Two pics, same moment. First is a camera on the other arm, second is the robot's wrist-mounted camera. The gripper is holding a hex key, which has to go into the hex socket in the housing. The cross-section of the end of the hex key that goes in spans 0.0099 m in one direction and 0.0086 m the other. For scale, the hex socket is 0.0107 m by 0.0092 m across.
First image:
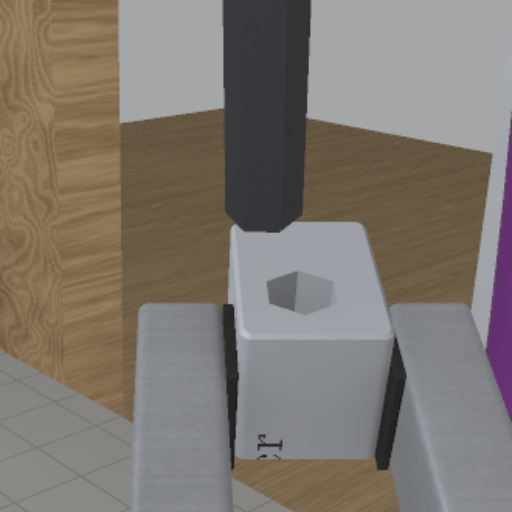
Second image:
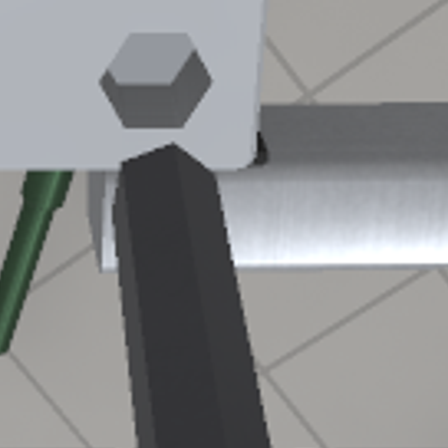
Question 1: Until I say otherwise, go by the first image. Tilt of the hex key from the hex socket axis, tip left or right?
Right

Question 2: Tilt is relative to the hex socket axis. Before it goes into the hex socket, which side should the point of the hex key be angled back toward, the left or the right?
It should be angled back toward the left.

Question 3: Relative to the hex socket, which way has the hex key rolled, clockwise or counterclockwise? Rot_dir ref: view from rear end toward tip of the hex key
Counterclockwise

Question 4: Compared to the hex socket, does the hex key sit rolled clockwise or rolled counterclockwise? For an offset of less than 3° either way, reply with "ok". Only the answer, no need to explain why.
Counterclockwise

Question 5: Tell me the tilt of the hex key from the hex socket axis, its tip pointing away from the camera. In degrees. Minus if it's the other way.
0

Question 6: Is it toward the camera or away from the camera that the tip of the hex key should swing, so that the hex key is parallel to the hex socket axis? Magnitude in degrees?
0°
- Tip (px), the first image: x=263, y=217
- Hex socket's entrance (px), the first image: x=301, y=292
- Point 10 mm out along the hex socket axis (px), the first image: x=307, y=228
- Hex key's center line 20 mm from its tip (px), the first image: x=265, y=66
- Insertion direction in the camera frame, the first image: [0.00, 0.78, 0.63]
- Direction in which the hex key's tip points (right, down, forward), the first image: [0.04, 0.78, 0.62]
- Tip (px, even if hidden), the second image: x=162, y=190
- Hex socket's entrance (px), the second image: x=155, y=81
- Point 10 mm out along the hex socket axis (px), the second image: x=164, y=122
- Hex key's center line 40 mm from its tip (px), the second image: x=199, y=423
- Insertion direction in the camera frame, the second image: [0.01, -0.55, 0.83]
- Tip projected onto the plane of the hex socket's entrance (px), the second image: x=152, y=140
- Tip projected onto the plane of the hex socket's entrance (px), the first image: x=259, y=292

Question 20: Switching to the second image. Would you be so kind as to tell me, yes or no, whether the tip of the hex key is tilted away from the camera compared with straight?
No

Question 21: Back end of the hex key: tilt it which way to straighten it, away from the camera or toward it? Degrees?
Toward the camera, 2°
